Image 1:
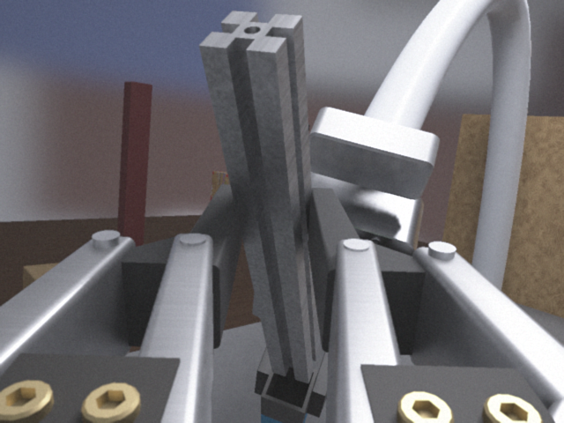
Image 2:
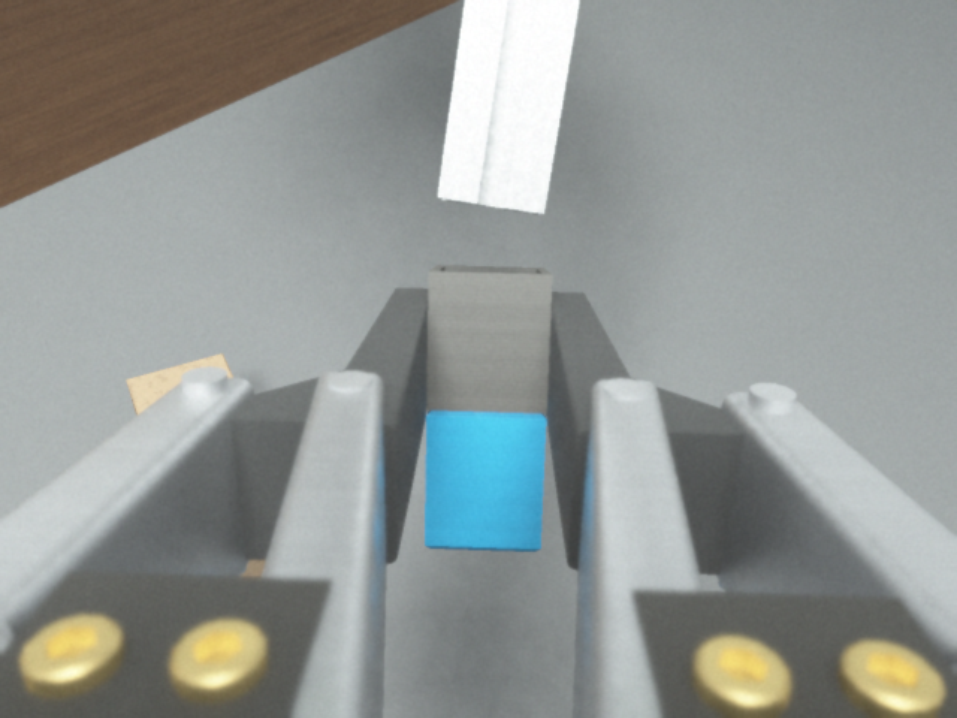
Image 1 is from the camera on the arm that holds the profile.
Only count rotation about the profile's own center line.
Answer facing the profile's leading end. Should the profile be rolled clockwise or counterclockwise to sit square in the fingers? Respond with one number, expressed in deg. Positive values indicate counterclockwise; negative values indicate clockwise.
-19.1
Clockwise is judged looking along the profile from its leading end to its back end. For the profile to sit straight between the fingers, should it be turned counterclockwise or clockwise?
clockwise
